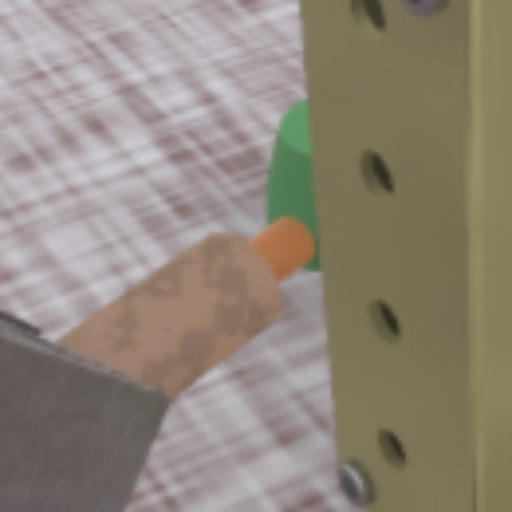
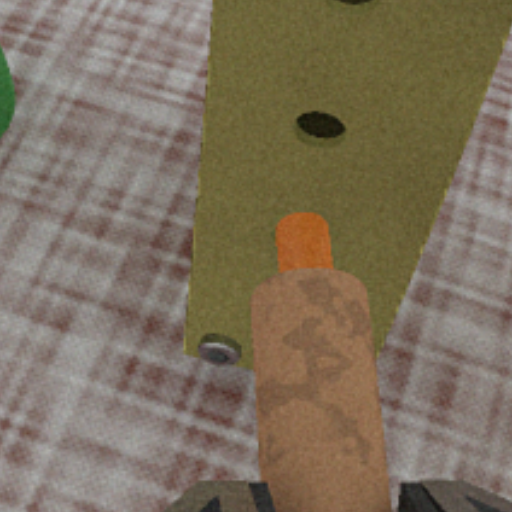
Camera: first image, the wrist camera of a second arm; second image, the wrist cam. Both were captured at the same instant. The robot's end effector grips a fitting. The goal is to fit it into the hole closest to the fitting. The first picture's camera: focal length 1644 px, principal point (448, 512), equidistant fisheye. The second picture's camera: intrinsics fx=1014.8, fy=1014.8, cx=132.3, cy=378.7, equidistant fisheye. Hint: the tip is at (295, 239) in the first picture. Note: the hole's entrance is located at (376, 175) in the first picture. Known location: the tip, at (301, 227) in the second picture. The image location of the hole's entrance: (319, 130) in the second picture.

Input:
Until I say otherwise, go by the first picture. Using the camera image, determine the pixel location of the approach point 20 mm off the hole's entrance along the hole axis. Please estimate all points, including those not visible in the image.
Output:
(216, 249)
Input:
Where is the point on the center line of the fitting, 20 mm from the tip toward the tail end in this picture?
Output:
(159, 337)
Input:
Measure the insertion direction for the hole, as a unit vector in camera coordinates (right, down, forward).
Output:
[0.77, -0.46, 0.45]
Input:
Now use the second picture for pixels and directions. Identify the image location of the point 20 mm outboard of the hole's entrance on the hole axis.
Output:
(288, 285)
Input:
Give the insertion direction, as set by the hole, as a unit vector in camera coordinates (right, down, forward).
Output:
[0.25, -0.86, 0.45]
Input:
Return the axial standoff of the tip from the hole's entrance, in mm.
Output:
10.7 mm
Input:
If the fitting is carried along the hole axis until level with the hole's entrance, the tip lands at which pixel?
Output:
(317, 149)
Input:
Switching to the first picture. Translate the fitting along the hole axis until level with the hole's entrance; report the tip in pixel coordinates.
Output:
(378, 200)
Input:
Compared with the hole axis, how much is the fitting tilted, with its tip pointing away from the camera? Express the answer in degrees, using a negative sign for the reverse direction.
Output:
11
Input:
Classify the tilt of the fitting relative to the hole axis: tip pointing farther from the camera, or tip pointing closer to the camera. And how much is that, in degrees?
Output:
Farther, 11°
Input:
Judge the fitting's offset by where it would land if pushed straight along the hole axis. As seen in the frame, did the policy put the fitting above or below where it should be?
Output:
Below
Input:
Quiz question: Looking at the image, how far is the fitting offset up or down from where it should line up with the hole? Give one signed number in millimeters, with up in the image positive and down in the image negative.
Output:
-2.4 mm
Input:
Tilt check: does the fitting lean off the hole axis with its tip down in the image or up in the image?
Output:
Up
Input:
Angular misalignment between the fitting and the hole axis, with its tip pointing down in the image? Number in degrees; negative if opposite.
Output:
-8
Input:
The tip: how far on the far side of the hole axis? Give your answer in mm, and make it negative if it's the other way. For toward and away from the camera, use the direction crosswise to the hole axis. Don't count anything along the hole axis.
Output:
1.7
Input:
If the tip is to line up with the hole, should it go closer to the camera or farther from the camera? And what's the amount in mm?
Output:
Closer, 1.7 mm
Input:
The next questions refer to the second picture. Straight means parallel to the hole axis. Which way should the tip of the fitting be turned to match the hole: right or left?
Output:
Right
